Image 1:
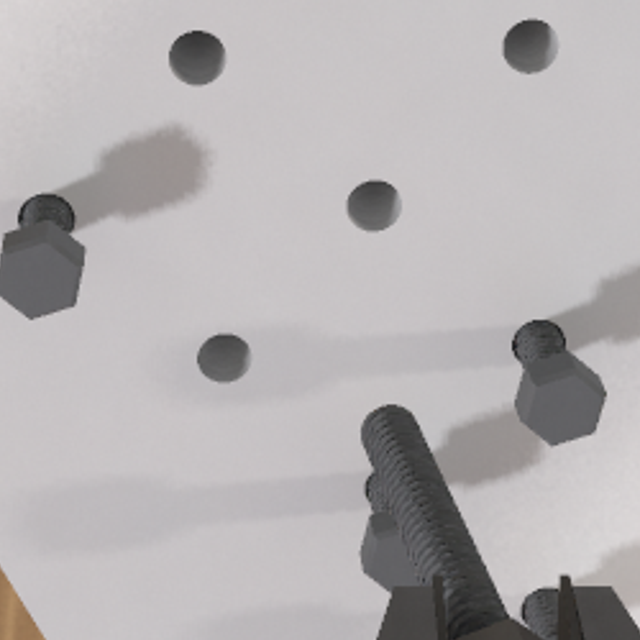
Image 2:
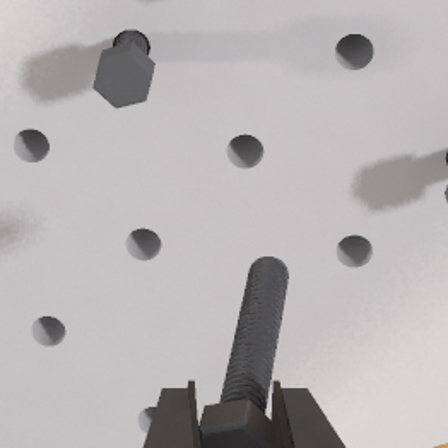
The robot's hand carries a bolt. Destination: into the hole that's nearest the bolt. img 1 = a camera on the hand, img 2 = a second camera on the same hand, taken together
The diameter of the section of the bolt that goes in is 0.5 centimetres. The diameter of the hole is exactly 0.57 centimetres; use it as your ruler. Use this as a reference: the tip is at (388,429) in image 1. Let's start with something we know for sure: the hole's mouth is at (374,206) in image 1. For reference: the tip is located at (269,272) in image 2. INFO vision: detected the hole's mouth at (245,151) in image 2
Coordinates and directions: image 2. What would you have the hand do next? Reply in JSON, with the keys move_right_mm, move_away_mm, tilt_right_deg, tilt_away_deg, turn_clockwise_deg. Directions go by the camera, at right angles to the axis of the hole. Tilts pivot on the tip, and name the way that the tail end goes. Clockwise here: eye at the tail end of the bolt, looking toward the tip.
{"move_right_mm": -3.1, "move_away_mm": 2.1, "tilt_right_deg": 6, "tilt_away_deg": 0, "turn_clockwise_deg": 0}
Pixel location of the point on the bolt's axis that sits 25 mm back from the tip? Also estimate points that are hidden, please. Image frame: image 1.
(463,600)
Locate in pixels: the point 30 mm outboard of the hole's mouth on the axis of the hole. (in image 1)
(408,338)
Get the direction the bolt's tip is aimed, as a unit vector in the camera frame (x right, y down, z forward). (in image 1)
[-0.19, -0.35, 0.92]
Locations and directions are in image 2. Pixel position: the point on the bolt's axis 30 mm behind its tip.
(241,413)
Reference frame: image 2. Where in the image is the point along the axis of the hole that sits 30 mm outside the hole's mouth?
(244,242)
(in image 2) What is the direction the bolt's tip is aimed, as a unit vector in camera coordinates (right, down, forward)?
[0.19, -0.35, 0.92]
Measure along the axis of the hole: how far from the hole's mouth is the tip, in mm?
42 mm
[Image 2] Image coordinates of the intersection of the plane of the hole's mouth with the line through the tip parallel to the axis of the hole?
(265,139)
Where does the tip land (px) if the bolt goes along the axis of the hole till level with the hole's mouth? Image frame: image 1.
(344,227)
